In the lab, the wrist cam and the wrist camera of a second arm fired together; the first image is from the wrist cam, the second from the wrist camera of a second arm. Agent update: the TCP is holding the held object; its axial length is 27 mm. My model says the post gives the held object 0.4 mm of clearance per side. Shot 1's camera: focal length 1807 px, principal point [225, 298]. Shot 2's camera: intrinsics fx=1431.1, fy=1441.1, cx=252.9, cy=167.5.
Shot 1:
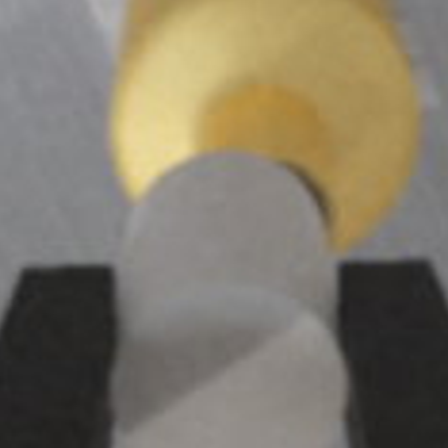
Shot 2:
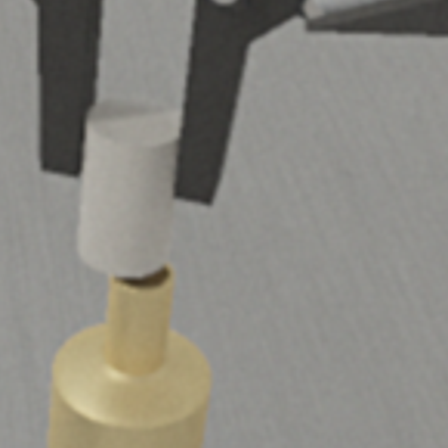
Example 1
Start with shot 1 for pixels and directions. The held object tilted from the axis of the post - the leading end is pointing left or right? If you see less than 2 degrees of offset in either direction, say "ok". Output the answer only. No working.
ok
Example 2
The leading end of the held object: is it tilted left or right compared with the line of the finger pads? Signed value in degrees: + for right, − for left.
0
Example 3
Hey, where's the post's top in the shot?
[270, 220]
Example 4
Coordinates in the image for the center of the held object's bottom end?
[226, 242]
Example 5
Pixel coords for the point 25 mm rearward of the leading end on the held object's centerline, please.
[228, 377]
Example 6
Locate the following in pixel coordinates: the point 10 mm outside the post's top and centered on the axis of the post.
[274, 267]
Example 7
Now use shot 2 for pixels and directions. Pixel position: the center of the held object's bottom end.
[124, 250]
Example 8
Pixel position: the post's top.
[143, 271]
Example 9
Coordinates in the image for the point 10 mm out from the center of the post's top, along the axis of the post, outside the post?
[148, 226]
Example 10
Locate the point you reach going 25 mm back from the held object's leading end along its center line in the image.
[135, 131]
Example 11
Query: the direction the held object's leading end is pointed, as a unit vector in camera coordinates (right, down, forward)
[-0.12, 0.84, 0.53]
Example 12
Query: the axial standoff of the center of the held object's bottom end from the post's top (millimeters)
4.0 mm
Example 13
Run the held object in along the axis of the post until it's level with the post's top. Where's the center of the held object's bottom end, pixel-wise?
[122, 268]
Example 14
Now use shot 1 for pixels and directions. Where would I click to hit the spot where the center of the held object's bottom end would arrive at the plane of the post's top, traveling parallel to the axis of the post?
[225, 224]
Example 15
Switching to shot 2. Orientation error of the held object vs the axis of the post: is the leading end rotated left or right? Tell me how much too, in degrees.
0 degrees
